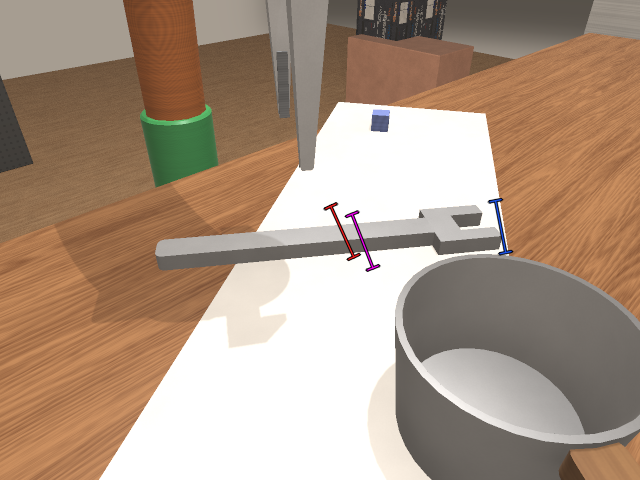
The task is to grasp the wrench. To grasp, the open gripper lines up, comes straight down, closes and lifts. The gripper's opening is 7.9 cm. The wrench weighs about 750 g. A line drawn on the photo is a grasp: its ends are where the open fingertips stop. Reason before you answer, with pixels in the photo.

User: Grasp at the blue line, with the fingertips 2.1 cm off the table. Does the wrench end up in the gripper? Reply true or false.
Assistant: Open fingertips: [505, 252] and [495, 200]
Way in: clear.
Between the pads: nothing. They close 0.8 cm short of it.
Answer: false
